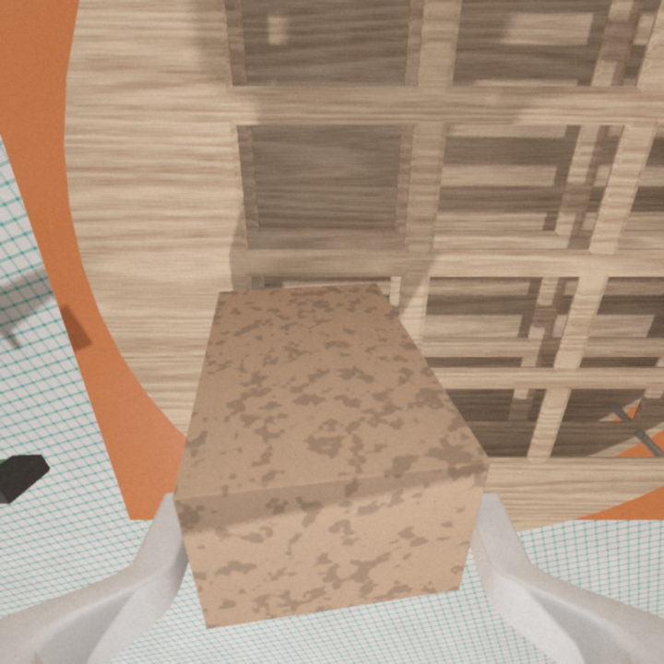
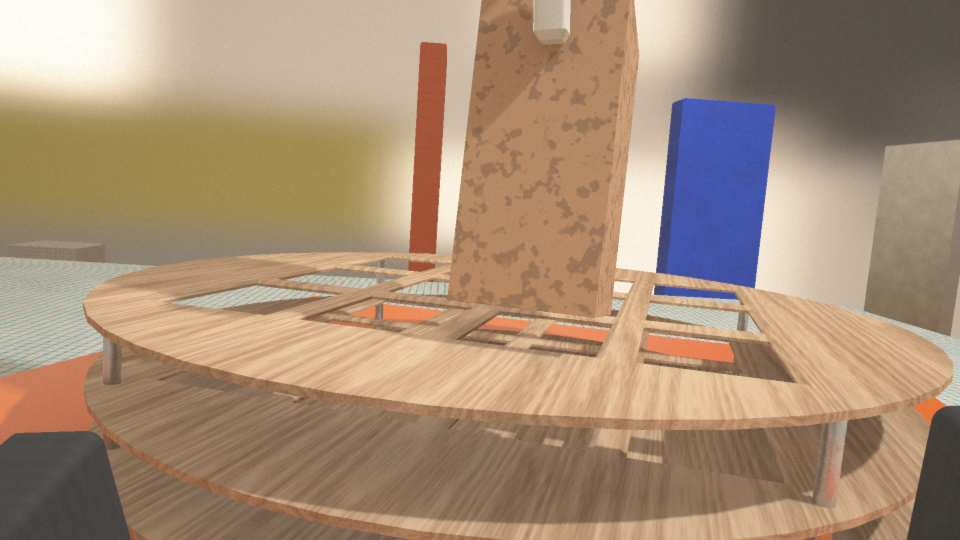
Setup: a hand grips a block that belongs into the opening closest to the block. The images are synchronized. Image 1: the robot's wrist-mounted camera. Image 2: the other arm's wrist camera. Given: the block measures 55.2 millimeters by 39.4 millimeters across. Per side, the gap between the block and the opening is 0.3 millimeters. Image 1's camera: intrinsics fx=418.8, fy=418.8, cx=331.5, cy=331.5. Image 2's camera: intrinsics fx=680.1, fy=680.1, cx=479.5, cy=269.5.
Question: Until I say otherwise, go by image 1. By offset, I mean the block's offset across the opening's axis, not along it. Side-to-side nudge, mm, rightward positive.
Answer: 9 mm
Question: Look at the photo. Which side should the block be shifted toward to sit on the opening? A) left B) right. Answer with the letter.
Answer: B
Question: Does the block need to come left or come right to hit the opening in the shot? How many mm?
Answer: Right, 9 mm
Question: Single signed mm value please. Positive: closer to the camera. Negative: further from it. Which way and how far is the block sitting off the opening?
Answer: -1
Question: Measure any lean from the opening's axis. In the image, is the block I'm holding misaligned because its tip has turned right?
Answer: No
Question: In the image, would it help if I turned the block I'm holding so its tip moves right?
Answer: Yes
